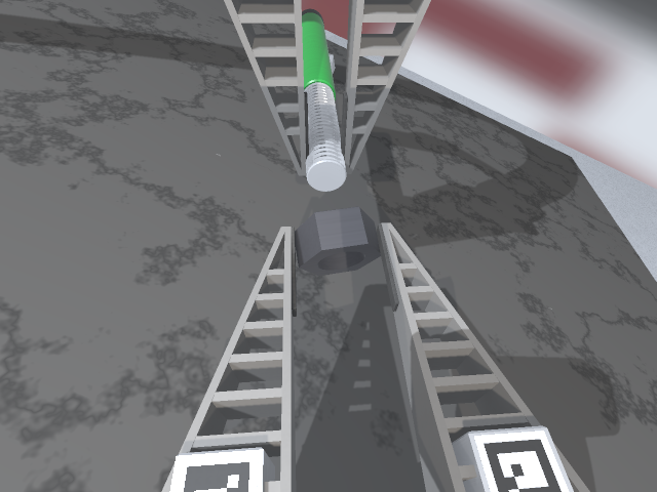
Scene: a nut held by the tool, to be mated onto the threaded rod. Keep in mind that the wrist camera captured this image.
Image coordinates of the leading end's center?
(333, 226)
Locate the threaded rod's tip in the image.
(326, 177)
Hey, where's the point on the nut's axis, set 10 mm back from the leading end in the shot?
(339, 251)
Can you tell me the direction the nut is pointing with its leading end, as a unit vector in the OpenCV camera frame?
[-0.18, -0.92, 0.36]
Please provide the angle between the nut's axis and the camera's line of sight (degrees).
65.1°
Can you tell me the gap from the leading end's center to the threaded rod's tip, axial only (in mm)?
20.9 mm
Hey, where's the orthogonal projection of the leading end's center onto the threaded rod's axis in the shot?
(330, 216)
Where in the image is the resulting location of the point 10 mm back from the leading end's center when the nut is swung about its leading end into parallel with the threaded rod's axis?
(336, 247)
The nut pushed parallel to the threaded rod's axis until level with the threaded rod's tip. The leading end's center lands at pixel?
(329, 187)
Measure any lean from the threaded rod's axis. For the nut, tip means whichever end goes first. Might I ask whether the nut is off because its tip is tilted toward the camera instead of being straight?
Yes
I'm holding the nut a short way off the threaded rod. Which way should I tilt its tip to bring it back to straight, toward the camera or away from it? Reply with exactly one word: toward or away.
away
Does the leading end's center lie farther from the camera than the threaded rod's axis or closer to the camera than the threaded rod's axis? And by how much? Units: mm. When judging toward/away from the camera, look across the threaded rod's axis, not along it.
farther, 5.2 mm
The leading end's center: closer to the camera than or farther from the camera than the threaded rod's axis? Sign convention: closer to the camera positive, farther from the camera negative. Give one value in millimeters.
-5.2
